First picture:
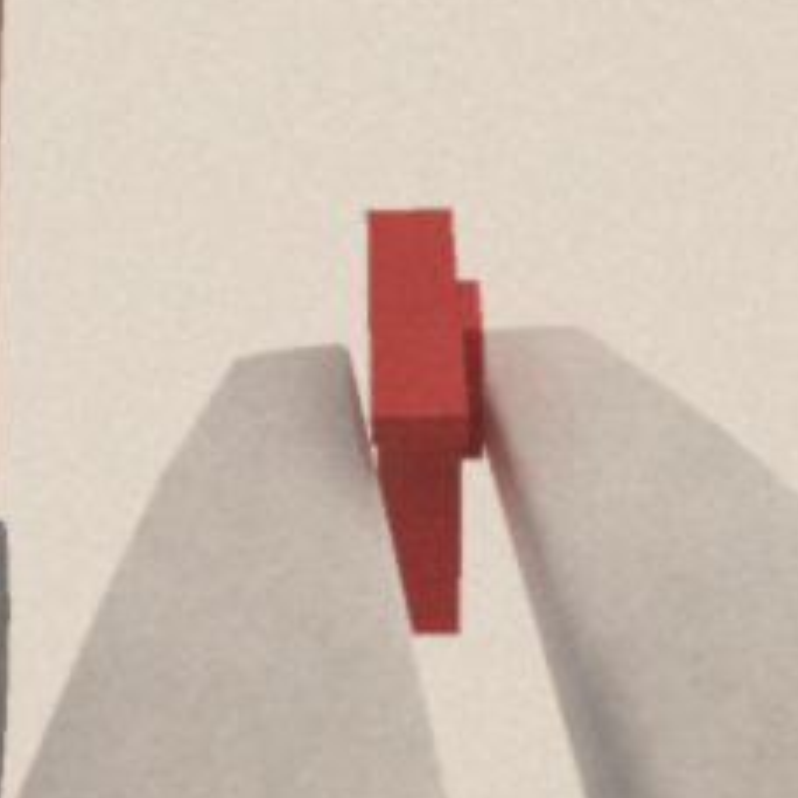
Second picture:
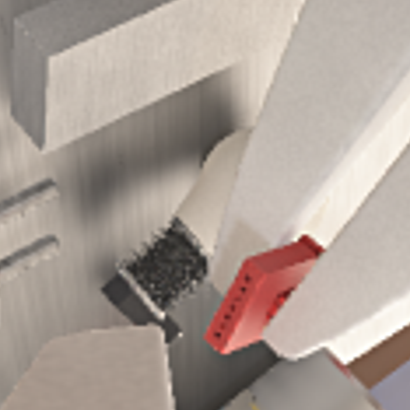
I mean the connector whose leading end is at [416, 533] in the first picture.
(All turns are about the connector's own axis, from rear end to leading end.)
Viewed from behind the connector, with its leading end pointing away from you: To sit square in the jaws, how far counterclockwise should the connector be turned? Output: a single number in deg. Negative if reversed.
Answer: 6

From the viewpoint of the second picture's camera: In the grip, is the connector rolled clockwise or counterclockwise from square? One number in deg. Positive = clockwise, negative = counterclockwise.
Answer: -6
